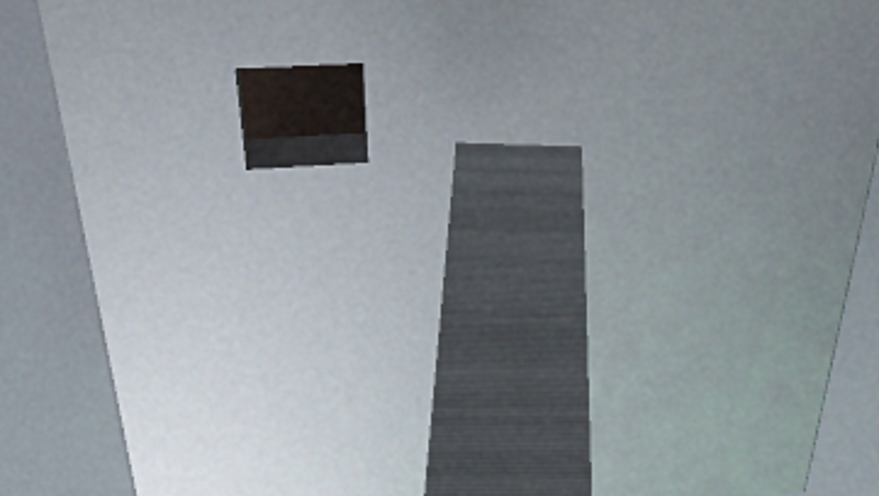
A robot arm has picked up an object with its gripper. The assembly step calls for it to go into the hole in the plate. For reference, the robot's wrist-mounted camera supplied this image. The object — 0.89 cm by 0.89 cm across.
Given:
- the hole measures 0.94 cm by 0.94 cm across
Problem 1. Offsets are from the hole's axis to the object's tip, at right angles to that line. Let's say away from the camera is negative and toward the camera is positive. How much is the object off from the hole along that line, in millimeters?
-1.0 mm
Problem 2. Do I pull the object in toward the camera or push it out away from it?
Pull it in toward the camera, 1.0 mm.
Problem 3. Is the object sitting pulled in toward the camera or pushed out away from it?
Pushed out away from the camera, 1.0 mm.
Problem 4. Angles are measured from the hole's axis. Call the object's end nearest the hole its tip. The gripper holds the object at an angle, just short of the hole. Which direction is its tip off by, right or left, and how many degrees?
Right, 8.7 degrees
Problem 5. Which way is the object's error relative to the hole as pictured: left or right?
Right
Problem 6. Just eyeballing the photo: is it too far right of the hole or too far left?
It's too far right.
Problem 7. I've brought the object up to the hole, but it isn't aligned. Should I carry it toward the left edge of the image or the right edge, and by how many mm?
The left edge, 15.0 mm
